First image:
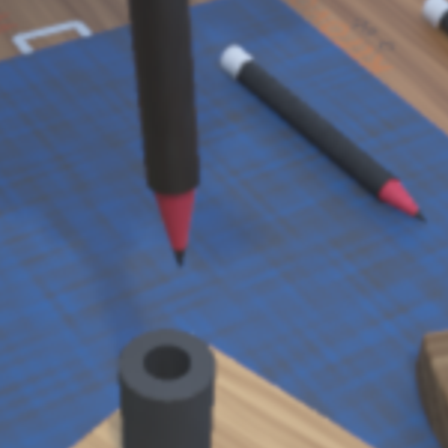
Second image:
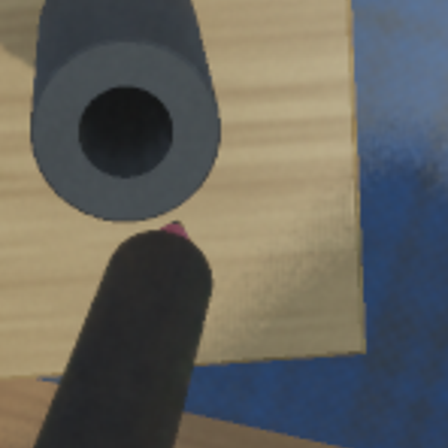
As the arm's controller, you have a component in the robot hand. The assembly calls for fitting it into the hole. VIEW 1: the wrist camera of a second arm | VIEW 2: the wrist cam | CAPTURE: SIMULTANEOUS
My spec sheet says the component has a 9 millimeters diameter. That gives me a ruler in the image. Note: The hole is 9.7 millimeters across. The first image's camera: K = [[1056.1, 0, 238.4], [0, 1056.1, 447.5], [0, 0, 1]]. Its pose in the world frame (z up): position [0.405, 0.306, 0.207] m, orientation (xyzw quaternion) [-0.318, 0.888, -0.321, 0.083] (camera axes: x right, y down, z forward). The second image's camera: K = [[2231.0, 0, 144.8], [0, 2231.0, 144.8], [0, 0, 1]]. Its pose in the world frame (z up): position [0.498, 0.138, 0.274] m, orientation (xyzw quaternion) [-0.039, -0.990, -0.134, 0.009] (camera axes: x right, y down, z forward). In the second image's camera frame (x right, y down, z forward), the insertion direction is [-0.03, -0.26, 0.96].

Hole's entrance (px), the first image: (167, 362)
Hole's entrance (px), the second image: (125, 132)
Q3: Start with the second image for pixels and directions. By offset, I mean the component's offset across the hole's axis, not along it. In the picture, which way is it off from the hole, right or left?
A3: right
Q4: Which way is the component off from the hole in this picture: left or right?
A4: right
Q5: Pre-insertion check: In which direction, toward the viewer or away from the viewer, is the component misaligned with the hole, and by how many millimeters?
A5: Away from the viewer, 1.4 mm
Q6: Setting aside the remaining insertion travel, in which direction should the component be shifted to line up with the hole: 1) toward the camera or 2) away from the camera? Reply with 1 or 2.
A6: 1
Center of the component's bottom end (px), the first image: (180, 265)
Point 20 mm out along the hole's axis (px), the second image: (130, 187)
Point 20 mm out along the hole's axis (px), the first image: (167, 287)
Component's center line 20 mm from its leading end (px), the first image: (171, 163)
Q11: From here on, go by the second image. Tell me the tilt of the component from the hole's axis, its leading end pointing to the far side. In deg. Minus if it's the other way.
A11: 1.9
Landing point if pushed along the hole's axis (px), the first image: (178, 375)
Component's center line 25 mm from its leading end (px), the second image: (148, 313)
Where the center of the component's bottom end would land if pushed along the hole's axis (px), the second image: (165, 141)
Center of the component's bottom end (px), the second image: (177, 224)
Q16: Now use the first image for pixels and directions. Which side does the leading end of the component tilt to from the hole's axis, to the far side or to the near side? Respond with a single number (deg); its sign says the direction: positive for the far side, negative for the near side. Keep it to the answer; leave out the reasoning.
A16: -6.1
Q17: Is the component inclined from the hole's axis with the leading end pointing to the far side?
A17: No
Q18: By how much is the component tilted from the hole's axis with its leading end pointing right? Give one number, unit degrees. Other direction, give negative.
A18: 4.7
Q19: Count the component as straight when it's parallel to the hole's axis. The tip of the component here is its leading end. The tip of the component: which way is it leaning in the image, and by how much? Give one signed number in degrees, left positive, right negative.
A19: -4.7°
